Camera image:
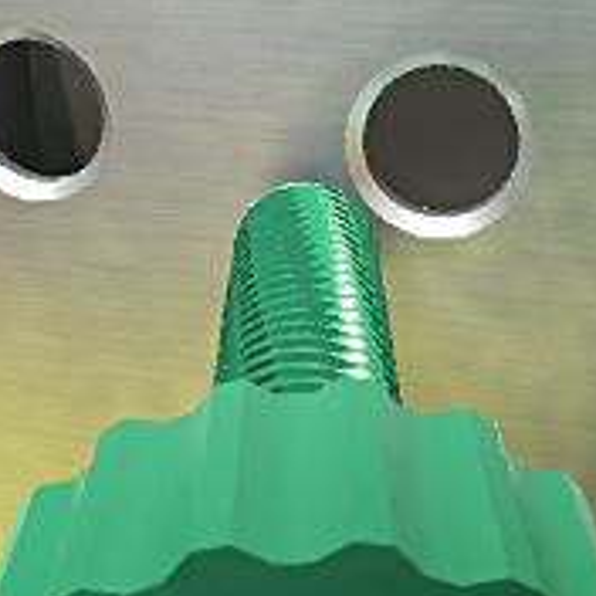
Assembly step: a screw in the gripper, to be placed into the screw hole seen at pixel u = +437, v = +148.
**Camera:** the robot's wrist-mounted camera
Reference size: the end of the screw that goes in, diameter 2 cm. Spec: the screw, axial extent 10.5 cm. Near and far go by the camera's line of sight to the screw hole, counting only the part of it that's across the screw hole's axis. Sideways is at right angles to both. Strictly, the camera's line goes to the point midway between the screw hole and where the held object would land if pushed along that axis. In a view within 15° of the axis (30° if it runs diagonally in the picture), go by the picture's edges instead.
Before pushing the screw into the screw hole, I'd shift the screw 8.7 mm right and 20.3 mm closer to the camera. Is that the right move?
Not yet. Tilt the screw's back end 11.7 degrees left and 7.4 degrees farther from the camera, pivoting on its tip. Then make that move, and push it straight in.
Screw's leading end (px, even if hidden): (304, 247)
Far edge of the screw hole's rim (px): (399, 212)
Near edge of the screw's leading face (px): (334, 191)
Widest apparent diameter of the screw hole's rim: 159 px
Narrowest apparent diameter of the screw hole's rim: 153 px
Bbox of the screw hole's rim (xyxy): [360, 68, 517, 223]
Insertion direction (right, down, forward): [0.25, -0.46, 0.85]
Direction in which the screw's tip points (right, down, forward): [0.01, -0.46, 0.89]
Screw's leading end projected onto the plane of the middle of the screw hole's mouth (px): (311, 237)
